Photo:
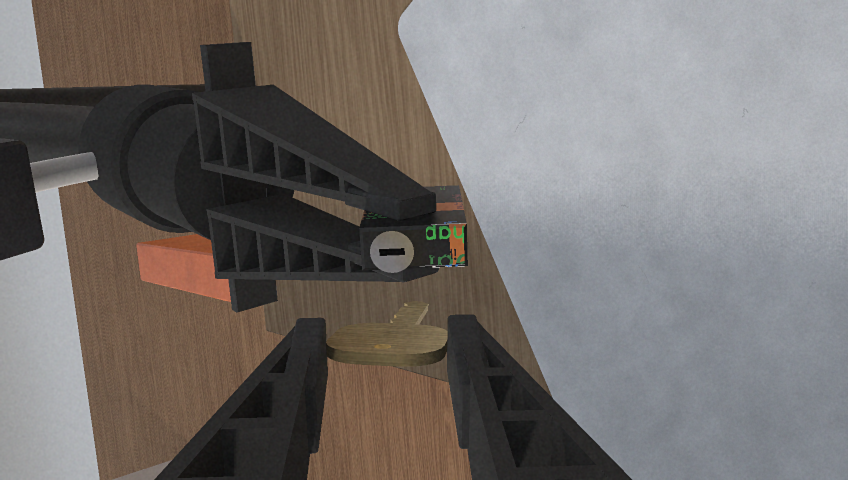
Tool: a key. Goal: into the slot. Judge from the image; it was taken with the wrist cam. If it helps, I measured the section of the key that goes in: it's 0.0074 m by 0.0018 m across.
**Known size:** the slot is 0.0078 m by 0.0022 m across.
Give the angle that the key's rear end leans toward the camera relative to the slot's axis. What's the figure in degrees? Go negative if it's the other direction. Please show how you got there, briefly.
Tip at (417, 304)
50 mm back along its center line: (384, 350)
If it were straight, that would be at (415, 383)
The difference has a component of 29.0 px toward the camera
At about 3.97 px/mm, that's 29.0 / 3.97 = 7.3 mm
Its rear end leans asin(7.3 / 50) = 8° that way, so its tip points away from the camera
Answer: 8

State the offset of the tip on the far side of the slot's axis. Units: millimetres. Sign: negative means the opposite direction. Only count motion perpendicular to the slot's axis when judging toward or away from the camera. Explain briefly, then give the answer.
Tip at (417, 304), slot at (392, 252)
Gap along the axis ≈ 15.1 mm
Pushed straight in, it lands at (417, 286)
Its miss has a component of 32.7 px away from the camera
Scale that way ≈ 3.08 px/mm
Offset = 32.7 / 3.08 = 10.6 mm
Answer: 10.6

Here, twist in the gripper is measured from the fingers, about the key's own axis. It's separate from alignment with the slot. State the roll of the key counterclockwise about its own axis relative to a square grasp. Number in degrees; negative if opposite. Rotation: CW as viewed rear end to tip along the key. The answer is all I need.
-1

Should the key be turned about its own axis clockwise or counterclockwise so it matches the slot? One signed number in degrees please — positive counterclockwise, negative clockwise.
2

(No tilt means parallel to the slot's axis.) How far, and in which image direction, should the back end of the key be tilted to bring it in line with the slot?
9° to the right

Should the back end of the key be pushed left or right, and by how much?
Right, 9°
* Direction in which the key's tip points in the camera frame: [0.14, -0.13, 0.98]
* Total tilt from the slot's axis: 12 degrees
